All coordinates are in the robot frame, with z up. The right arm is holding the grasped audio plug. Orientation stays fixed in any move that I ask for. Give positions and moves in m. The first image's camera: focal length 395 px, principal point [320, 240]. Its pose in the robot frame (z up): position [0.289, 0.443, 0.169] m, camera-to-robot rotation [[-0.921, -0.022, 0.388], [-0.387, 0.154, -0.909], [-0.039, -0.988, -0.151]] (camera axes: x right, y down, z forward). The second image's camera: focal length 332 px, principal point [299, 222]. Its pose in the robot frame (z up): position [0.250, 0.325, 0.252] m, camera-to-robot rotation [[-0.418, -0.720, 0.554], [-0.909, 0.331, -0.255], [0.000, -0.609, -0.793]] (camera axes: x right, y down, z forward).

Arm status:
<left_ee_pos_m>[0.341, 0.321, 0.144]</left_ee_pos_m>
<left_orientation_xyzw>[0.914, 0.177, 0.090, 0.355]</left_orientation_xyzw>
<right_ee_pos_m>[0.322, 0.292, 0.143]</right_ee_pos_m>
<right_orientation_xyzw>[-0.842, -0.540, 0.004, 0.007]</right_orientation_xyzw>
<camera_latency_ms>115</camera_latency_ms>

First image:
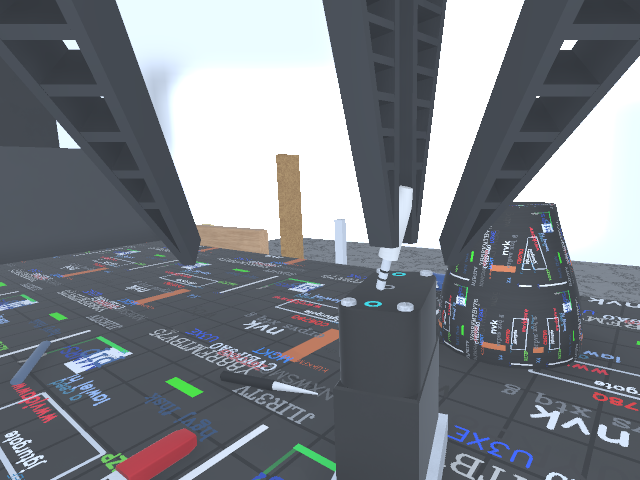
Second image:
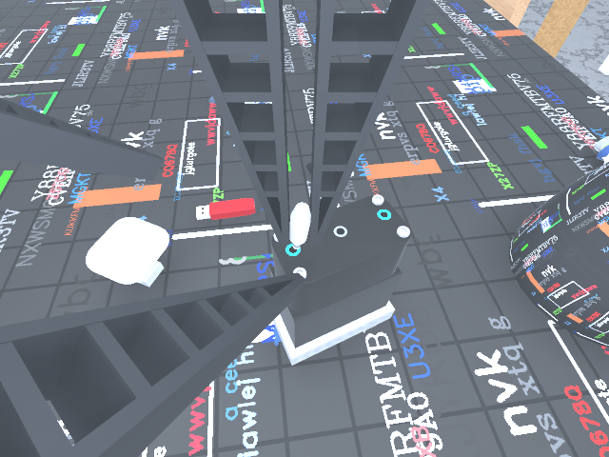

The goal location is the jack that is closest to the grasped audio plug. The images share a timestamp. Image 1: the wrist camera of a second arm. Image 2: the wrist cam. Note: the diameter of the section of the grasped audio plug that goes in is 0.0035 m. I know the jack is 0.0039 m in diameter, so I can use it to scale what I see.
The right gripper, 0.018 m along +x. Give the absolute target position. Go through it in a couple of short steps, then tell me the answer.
Now at [0.322, 0.292, 0.143]
Move by [0.018, 0.000, 0.000]
x: 0.322 + 0.018 = 0.340
y: 0.292 + 0.000 = 0.292
z: 0.143 + 0.000 = 0.143
Final answer: [0.340, 0.292, 0.143]
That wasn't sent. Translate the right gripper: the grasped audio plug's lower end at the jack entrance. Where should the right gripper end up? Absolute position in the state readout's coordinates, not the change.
[0.325, 0.293, 0.137]
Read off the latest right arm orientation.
[-0.842, -0.540, 0.004, 0.007]
